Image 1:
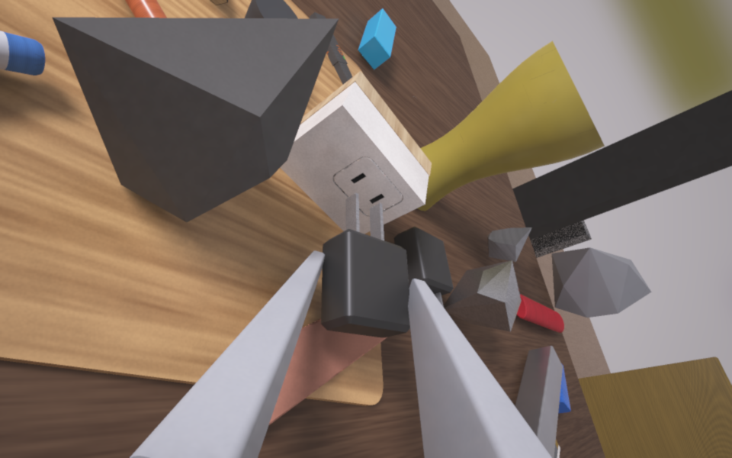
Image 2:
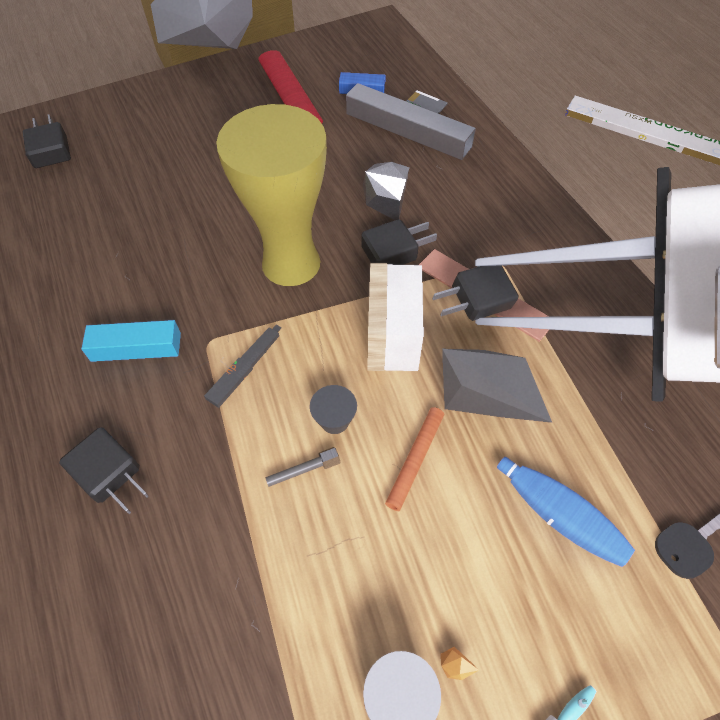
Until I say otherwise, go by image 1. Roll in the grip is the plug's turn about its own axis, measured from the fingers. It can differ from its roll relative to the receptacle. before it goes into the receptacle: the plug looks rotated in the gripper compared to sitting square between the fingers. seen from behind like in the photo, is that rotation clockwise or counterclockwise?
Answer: clockwise
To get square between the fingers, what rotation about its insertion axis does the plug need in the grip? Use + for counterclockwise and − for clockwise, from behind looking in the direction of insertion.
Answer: 30.8°
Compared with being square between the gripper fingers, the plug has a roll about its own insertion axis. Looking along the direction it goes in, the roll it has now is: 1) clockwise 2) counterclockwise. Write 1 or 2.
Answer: 1
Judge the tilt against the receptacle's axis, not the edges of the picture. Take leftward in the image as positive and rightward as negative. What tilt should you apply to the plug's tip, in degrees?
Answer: -16.8°
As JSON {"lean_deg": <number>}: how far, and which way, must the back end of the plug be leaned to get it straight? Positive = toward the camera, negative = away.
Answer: {"lean_deg": 19.1}
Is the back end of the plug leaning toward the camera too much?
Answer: No
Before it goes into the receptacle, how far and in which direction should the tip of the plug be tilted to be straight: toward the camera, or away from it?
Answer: 19.1° away from the camera
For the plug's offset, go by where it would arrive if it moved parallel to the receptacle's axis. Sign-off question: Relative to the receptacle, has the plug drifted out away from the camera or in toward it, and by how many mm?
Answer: In toward the camera, 1.9 mm
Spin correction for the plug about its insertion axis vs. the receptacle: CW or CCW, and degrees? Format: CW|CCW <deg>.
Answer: CW 7.4
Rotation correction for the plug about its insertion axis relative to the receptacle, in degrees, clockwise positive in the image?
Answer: +7.4
